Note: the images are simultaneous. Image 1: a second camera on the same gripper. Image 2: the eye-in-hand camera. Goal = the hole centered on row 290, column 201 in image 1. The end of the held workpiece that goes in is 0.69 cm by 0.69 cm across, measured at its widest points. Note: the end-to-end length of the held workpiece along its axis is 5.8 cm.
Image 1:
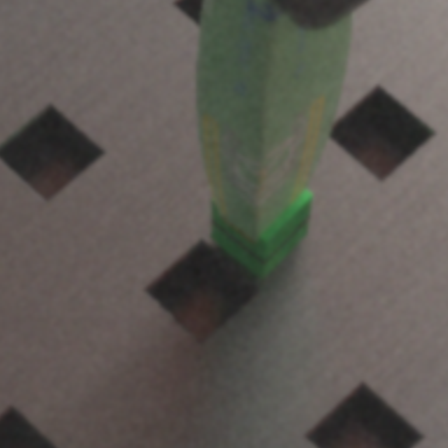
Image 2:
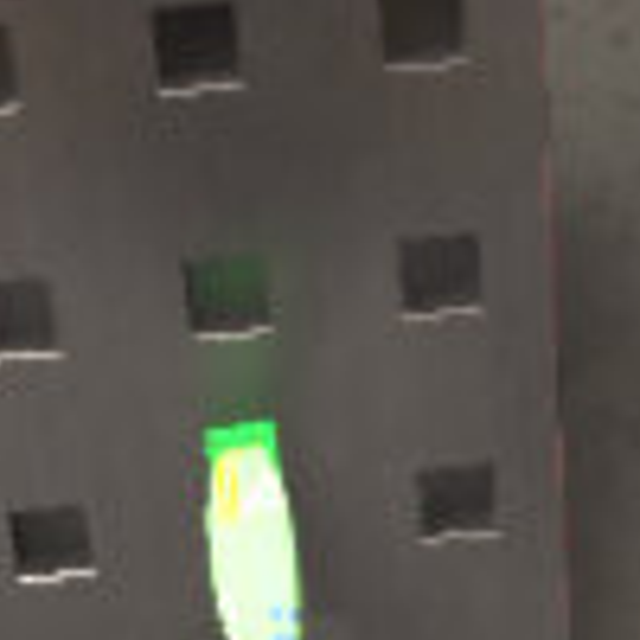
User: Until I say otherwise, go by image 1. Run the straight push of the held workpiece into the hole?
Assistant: No. Turn the held workpiece 4° clockwise, as seen from its rear end. Shift the held workpiece 6 mm left and 6 mm to the near side. Then guide it straight in.
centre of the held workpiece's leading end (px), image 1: [259, 237]
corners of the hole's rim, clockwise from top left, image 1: [145, 290], [201, 241], [257, 290], [201, 341]
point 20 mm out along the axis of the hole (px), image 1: [197, 189]
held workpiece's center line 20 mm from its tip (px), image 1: [267, 137]
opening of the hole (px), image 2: [254, 522]
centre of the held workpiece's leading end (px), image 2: [245, 455]
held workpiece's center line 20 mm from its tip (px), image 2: [254, 533]
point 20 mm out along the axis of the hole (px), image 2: [256, 606]
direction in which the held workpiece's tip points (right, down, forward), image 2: [-0.08, -0.48, 0.87]
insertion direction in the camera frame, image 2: [-0.04, -0.49, 0.87]
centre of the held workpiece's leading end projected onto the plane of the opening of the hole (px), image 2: [245, 454]
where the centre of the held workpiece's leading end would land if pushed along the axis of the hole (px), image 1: [259, 238]
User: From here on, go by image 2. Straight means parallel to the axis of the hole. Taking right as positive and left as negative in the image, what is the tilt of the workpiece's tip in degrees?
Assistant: -2°
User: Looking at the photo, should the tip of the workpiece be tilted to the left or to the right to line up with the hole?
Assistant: To the right.
